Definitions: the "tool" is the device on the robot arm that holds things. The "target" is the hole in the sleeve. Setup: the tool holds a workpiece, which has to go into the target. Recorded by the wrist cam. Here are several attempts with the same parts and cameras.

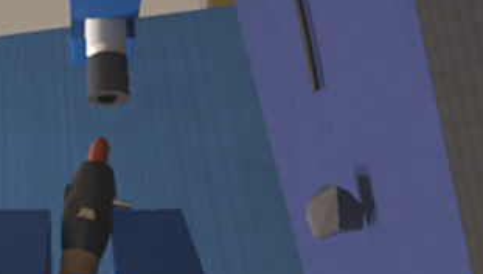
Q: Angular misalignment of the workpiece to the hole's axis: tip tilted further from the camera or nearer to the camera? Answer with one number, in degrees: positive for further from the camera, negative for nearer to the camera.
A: 17
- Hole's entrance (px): (108, 99)
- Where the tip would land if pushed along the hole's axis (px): (101, 116)
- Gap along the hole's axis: 5.2 mm

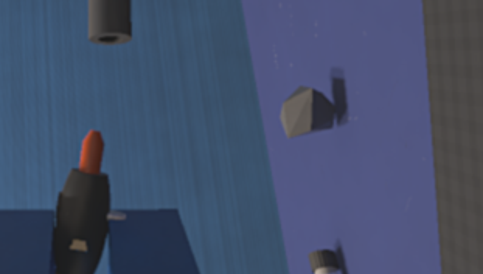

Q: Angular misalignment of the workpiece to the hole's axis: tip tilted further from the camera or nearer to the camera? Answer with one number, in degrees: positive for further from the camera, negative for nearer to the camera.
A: -11
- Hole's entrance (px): (110, 39)
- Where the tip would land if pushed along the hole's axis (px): (95, 39)
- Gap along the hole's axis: 18.9 mm

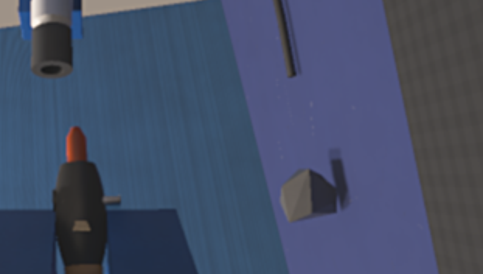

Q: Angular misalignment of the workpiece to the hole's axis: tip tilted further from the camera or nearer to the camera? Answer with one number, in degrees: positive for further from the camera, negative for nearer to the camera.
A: -1
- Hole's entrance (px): (52, 70)
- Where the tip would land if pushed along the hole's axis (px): (75, 81)
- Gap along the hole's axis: 10.8 mm

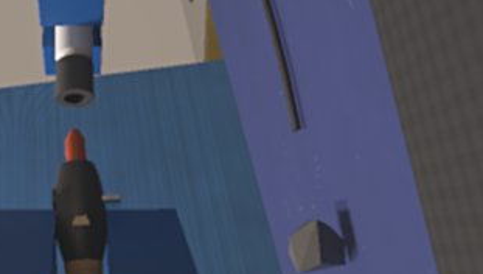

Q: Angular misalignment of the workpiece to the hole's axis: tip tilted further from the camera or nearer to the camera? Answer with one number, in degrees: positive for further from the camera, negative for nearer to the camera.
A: -1
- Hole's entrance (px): (74, 98)
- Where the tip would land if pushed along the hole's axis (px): (74, 95)
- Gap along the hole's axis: 8.6 mm

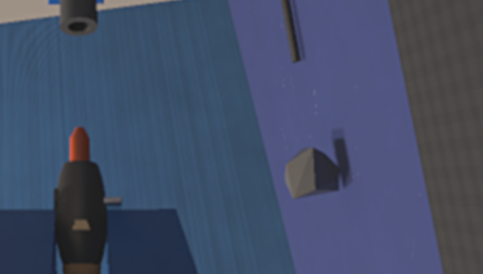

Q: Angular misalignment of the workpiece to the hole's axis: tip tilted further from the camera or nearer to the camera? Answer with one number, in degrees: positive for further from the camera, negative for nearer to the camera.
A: 0
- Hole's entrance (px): (78, 26)
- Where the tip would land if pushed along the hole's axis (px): (78, 26)
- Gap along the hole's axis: 24.7 mm

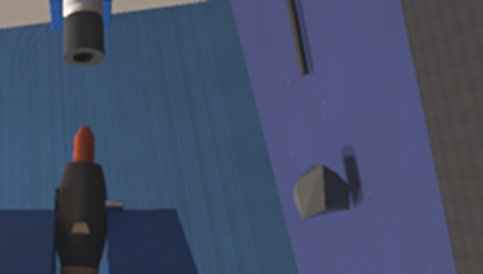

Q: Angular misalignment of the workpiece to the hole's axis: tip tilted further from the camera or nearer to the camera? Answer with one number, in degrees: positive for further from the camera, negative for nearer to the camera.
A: -4
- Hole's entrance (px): (84, 57)
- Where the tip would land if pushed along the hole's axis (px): (84, 64)
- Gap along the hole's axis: 14.6 mm

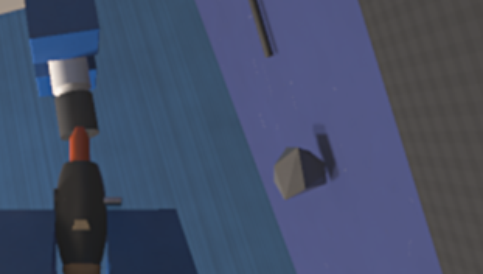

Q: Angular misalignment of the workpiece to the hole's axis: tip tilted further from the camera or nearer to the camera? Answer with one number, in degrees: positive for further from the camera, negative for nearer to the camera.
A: 4
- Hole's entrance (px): (79, 135)
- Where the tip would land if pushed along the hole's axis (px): (79, 126)
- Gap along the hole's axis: 0.3 mm

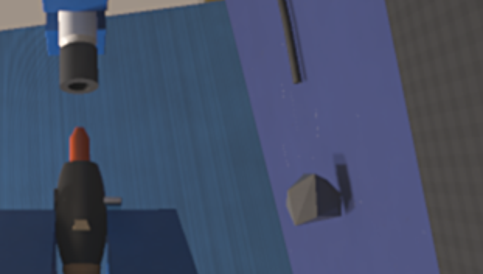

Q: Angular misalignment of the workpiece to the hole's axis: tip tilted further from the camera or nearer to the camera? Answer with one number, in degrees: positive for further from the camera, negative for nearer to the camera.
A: 0
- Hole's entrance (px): (79, 86)
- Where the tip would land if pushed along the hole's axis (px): (79, 81)
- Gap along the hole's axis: 11.0 mm
